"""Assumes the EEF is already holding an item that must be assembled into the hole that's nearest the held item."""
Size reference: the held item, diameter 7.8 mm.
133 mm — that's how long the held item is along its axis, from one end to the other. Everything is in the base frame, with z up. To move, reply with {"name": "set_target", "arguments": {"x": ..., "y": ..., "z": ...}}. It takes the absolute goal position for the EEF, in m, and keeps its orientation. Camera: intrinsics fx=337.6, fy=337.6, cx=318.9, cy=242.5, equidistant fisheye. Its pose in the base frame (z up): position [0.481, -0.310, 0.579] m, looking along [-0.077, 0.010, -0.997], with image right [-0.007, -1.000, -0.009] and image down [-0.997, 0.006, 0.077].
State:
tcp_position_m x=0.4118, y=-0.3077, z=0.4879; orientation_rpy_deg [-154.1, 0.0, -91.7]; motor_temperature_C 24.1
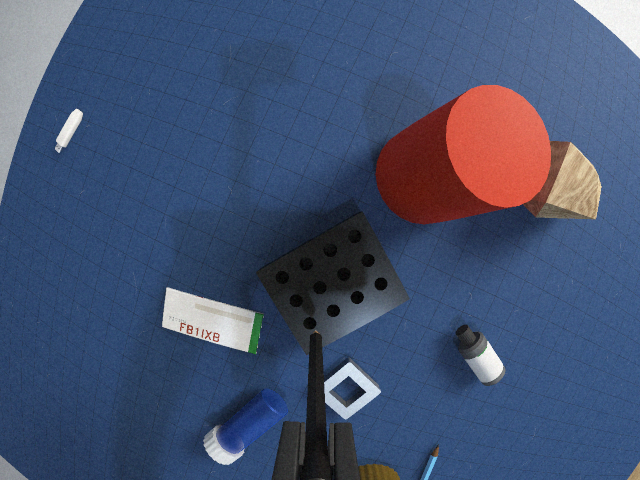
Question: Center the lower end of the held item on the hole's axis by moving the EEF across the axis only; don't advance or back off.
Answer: {"name": "set_target", "arguments": {"x": 0.4124, "y": -0.3035, "z": 0.4879}}
